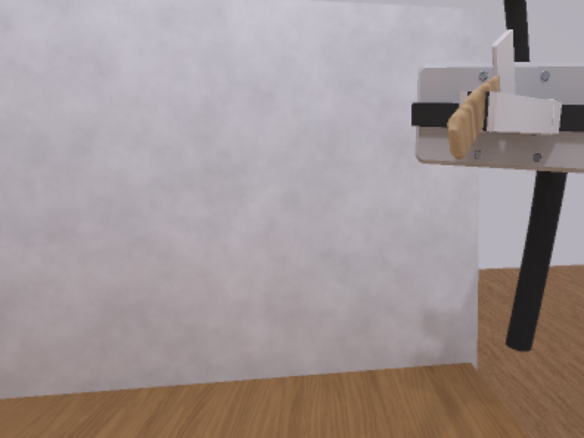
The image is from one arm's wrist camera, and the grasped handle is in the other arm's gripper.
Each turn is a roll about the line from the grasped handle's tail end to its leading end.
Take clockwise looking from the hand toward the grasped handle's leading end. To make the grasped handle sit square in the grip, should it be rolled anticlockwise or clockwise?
Anticlockwise
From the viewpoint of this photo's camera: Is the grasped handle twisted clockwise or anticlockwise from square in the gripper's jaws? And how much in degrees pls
5.4° anticlockwise
